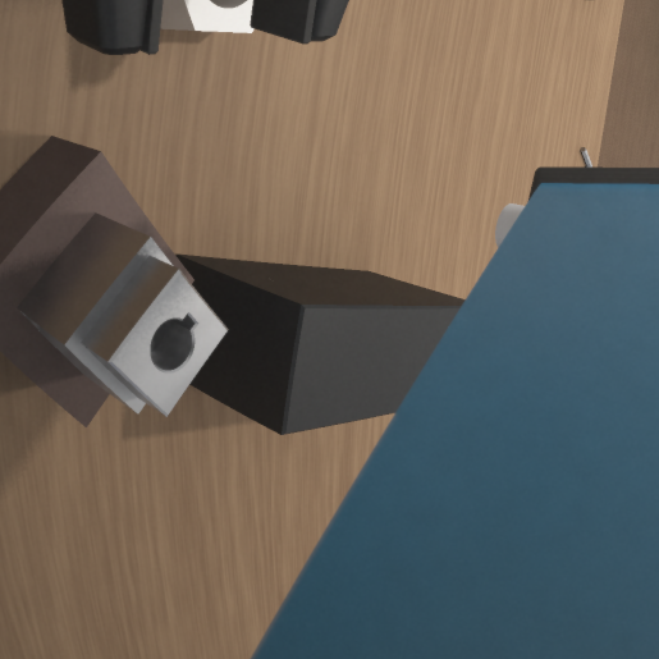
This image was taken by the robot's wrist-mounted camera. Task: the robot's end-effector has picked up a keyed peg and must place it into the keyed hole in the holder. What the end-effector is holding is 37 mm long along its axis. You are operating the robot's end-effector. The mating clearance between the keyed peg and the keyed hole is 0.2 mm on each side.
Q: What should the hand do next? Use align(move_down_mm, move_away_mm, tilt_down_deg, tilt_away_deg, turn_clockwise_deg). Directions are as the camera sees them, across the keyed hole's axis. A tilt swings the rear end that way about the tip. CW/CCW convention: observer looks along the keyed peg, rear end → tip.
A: align(32.7, -26.6, 0, 0, -22)
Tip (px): (507, 227)
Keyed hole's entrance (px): (172, 345)
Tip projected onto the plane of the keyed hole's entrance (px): (344, 189)
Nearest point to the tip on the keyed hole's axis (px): (338, 430)
